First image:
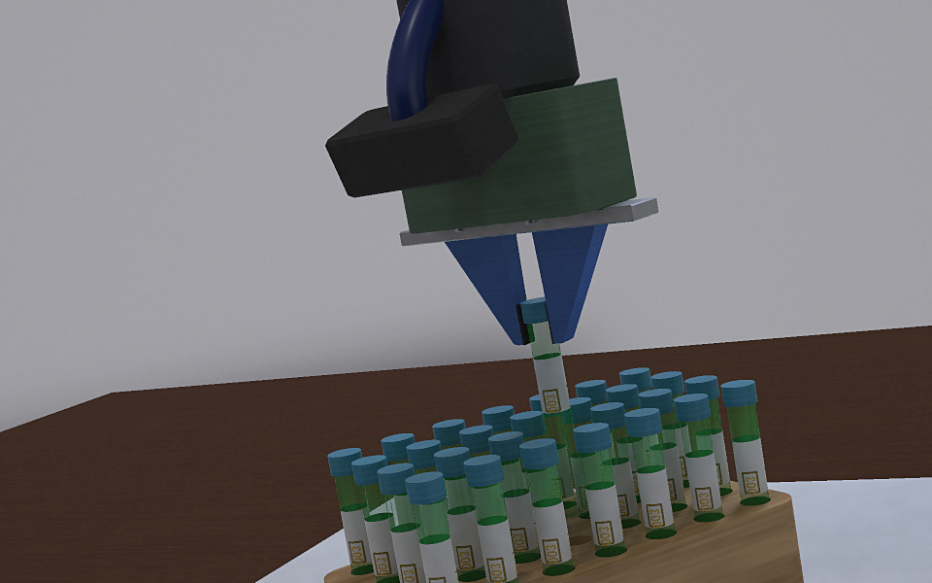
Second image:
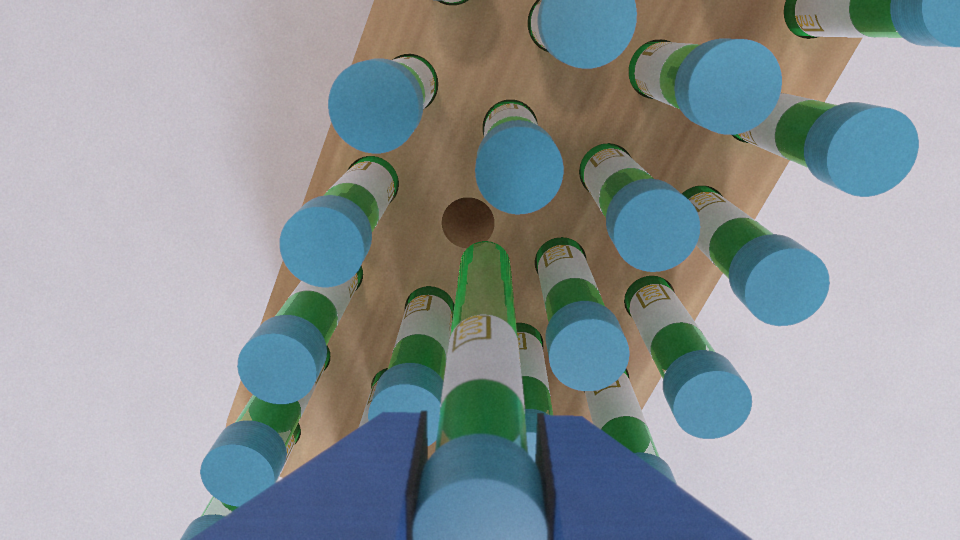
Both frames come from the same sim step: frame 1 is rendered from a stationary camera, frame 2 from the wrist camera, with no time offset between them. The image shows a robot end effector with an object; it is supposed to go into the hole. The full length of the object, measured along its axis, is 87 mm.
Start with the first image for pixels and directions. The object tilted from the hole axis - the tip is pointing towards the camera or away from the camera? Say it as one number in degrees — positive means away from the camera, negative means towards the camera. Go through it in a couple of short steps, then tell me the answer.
If it were straight, the object would be seen about 74° from end-on
It's seen about 73° from end-on
Its back end leans 74 - 73 = 1° towards the camera, so its tip points away from the camera
Answer: 1
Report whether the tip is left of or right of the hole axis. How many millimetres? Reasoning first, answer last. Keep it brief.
Tip at (574, 513), hole at (576, 540)
Gap along the axis ≈ 8.5 mm
Pushed straight in, it lands at (578, 534)
Its miss has a component of 2.2 px right
Scale that way ≈ 2.53 px/mm
Offset = 2.2 / 2.53 = 0.9 mm
Answer: right, 0.9 mm
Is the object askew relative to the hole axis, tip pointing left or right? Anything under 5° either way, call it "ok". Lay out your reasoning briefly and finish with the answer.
Tip at (574, 513)
50 mm back along its center line: (553, 392)
If it were straight, that would be at (554, 391)
The difference has a component of 1.2 px left
At about 2.54 px/mm, that's 1.2 / 2.54 = 0.5 mm
Its back end leans asin(0.5 / 50) = 1° that way, so its tip points right
Answer: ok
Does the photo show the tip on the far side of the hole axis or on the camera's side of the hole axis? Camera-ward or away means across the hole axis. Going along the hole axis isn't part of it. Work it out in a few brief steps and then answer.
The first image: tip at (574, 513), hole at (576, 540)
The second image: tip at (485, 263), hole at (468, 223)
Let g be the gap along the axis, d the offset away from the first image's camera, and s the offset to the right in the first image
s ≈ 0.9 mm
In the first image it looks 10.5 mm out along the axis: 0.96 g + 0.3 d = 10.5
In the second image it looks 4.8 mm across the axis (right is positive): 0.68 d - 0.73 s = 4.8
Solving: g = 8.4 mm, d = 8.0 mm
Answer: far side
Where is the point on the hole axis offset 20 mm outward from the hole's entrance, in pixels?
(568, 491)
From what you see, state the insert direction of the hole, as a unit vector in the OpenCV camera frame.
[0.17, 0.98, 0.11]
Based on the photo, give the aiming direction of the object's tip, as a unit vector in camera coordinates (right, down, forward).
[0.18, 0.98, 0.12]
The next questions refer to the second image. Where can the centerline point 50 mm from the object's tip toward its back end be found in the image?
(483, 366)
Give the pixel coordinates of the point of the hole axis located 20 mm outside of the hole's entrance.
(465, 249)
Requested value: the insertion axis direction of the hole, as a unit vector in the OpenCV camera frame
[0.01, -0.34, 0.94]
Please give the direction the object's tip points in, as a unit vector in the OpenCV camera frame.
[0.01, -0.32, 0.95]
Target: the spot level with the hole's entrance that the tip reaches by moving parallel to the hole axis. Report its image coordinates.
(485, 252)
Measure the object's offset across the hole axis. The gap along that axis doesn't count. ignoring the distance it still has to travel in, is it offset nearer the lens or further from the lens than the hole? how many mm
further from the lens, 6.7 mm
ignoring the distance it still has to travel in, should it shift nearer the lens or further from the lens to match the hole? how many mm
nearer the lens, 6.7 mm
